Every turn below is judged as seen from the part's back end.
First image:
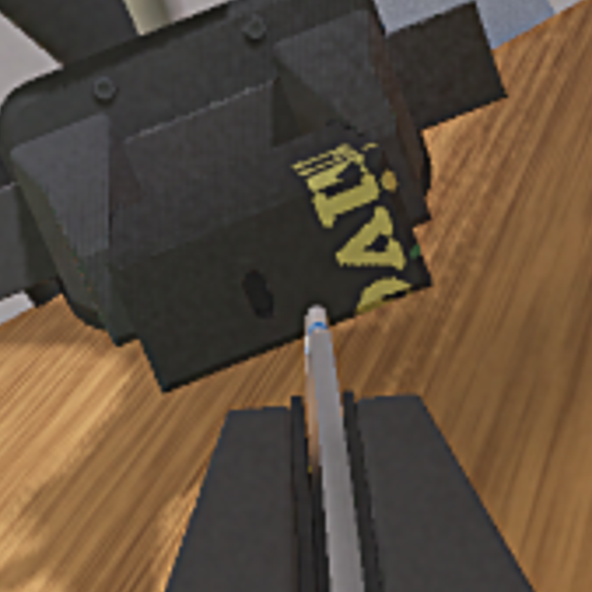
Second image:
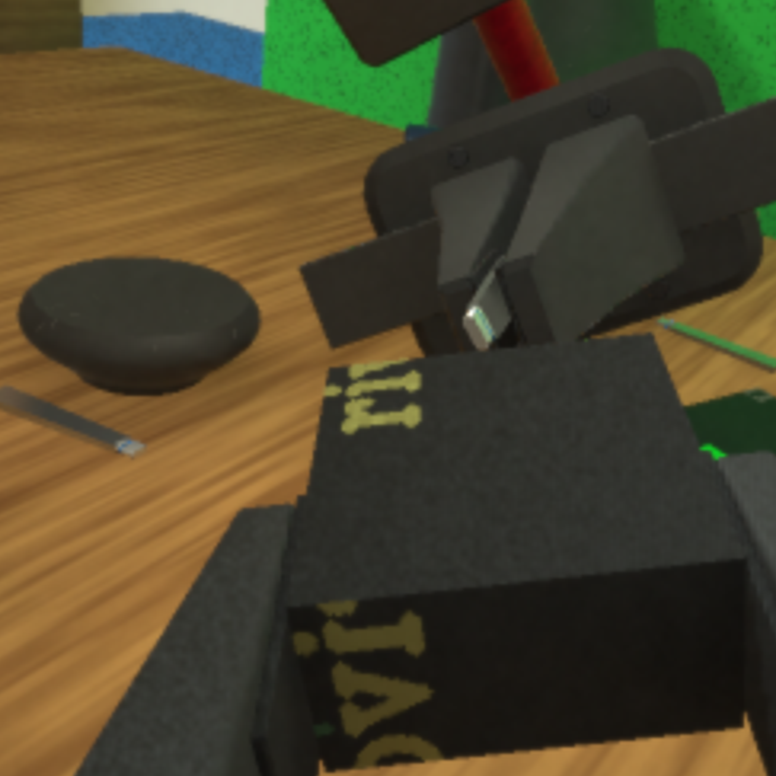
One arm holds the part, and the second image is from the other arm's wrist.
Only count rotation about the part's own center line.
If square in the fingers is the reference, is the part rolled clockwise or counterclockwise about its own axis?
clockwise
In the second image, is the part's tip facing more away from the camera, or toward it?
toward
